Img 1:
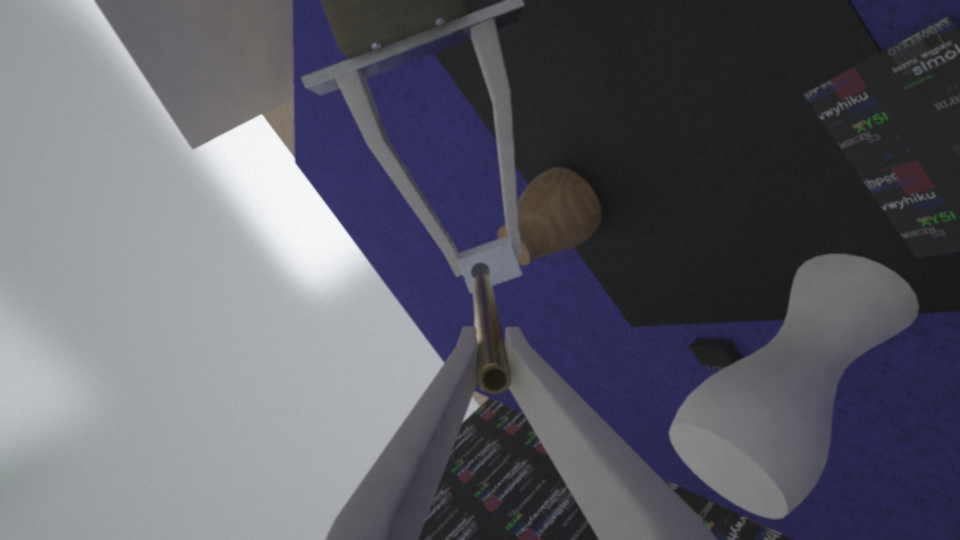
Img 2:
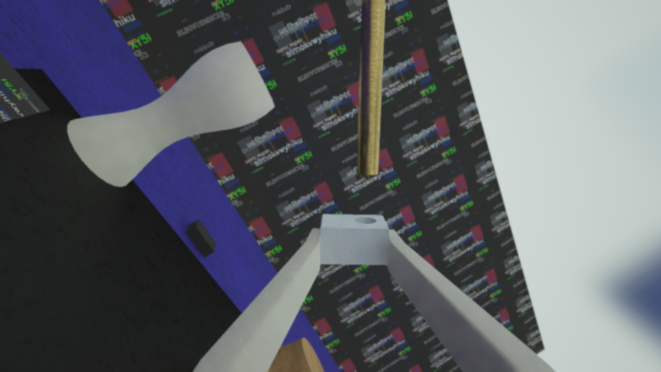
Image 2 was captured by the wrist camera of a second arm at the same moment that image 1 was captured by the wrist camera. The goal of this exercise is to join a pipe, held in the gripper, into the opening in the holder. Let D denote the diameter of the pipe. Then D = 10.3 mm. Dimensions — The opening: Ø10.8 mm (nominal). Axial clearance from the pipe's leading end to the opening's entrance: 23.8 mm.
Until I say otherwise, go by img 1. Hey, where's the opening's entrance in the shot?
(480, 271)

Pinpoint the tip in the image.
(482, 283)

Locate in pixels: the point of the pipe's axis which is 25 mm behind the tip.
(484, 299)

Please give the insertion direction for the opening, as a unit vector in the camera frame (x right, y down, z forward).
[-0.03, -0.25, 0.97]

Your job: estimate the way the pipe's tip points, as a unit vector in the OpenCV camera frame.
[-0.03, -0.25, 0.97]

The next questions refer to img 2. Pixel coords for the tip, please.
(367, 173)

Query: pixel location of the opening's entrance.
(365, 220)

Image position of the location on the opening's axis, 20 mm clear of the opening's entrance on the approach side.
(367, 181)

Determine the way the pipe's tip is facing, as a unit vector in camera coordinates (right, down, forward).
[-0.01, 0.98, 0.20]

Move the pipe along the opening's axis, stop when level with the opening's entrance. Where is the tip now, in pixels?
(365, 220)

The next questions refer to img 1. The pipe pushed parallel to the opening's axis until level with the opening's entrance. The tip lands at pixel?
(480, 271)
